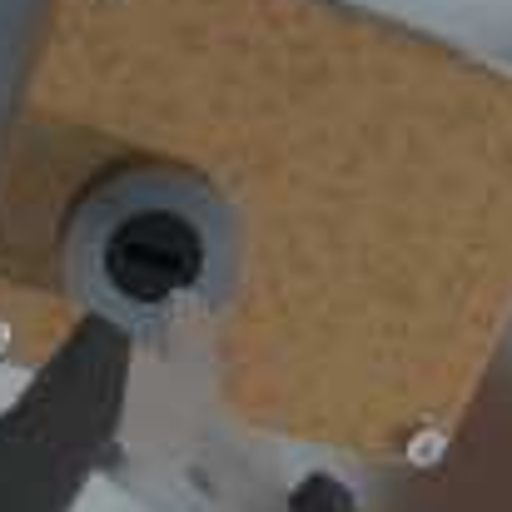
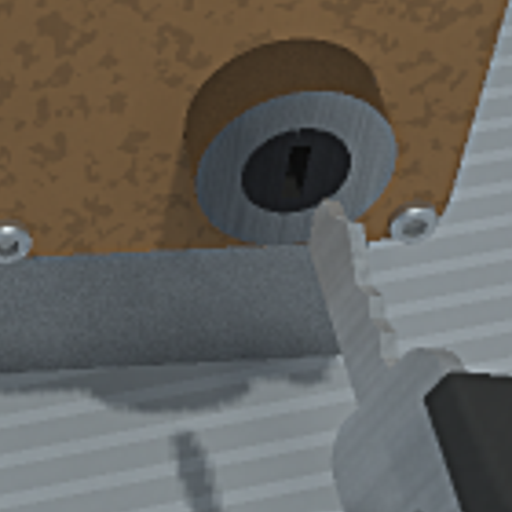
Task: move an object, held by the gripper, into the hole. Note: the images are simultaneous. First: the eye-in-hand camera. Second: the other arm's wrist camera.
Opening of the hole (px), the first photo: x=153, y=257
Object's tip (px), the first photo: x=194, y=301
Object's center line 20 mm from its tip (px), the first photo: x=193, y=368
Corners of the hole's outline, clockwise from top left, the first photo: x=128, y=241, x=185, y=257, x=179, y=273, x=122, y=257
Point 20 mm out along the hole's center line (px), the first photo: x=171, y=309
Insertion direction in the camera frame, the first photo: [-0.16, -0.42, 0.90]
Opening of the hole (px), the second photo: x=295, y=171
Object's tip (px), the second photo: x=326, y=207
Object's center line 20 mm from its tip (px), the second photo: x=368, y=337
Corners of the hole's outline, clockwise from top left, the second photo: x=291, y=146, x=311, y=145, x=300, y=196, x=280, y=197
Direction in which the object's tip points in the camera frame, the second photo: [-0.18, -0.88, 0.43]
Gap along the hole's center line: 12 mm
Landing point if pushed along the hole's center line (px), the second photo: x=309, y=143
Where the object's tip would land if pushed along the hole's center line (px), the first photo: x=182, y=272
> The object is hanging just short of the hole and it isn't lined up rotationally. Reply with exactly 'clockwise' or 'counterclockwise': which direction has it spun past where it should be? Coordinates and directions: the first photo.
clockwise
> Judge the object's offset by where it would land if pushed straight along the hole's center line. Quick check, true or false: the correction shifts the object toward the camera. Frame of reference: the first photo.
True
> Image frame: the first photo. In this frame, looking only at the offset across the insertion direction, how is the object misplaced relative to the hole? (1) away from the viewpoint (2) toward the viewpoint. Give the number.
1
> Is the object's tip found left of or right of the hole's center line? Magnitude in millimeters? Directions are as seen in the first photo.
3 mm right
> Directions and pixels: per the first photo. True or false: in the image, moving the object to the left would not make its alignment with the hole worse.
True
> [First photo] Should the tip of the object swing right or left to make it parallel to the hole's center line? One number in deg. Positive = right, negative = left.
-8.9
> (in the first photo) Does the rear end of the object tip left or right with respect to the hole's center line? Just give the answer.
Left
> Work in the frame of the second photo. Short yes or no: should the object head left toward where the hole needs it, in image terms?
Yes
